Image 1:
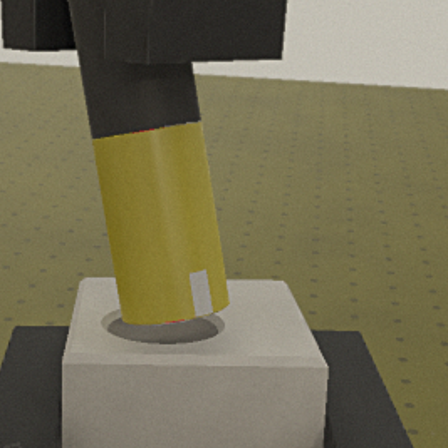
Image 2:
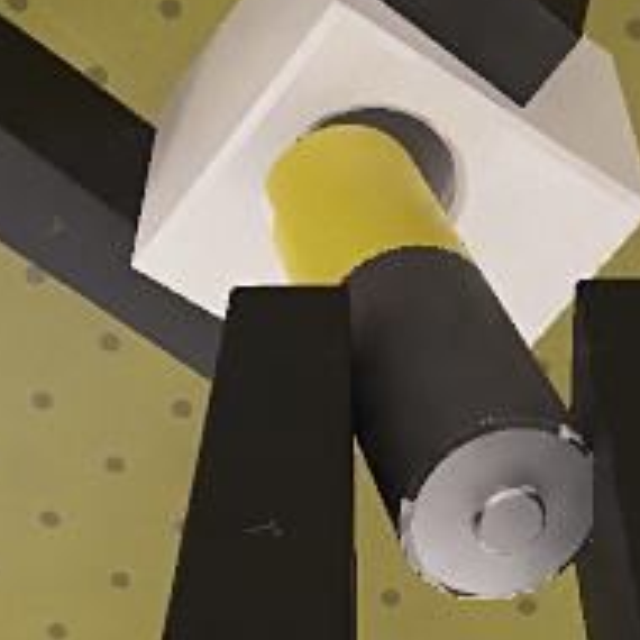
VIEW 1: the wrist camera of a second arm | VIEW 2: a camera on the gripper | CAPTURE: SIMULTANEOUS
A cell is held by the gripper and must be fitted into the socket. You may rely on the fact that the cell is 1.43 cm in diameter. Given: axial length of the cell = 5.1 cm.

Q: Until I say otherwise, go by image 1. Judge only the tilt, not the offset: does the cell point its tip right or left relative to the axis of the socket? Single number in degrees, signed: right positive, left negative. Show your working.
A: Tip at (176, 313)
30 mm back along its center line: (139, 86)
If it were straight, that would be at (182, 83)
The difference has a component of 43.6 px left
At about 7.96 px/mm, that's 43.6 / 7.96 = 5.5 mm
Its tail end leans asin(5.5 / 30) = 11° that way, so its tip points right
Answer: +11

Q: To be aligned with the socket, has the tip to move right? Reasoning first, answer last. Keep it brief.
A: Tip at (176, 313), socket at (163, 322)
Gap along the axis ≈ 2.2 mm
Pushed straight in, it lands at (175, 329)
Its miss has a component of 13.0 px right
Scale that way ≈ 7.51 px/mm
Offset = 13.0 / 7.51 = 1.7 mm
Answer: no

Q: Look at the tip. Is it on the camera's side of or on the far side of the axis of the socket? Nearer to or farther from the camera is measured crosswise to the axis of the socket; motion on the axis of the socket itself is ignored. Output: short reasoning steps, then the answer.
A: Image 1: tip at (176, 313), socket at (163, 322)
Image 2: tip at (339, 197), socket at (374, 186)
Let g be the gap along the axis, d the offset away from image 1's camera, and s the offset to the right in image 1
s ≈ 1.7 mm
In image 1 it looks 1.2 mm out along the axis: 0.95 g + 0.32 d = 1.2
In image 2 it looks -3.0 mm across the axis (right is positive): 0.78 d - 0.63 s = -3.0
Solving: g = 2.1 mm, d = -2.5 mm
Answer: camera's side

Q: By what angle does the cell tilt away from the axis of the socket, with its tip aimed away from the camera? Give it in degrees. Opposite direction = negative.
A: -8

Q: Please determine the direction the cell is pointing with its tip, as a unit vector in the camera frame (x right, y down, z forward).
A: [0.16, 0.98, 0.12]

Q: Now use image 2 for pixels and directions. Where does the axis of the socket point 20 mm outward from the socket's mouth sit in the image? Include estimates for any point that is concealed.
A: (377, 305)

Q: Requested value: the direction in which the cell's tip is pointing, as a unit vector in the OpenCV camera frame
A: [-0.25, -0.39, 0.89]

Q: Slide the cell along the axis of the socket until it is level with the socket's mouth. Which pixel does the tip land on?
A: (340, 185)
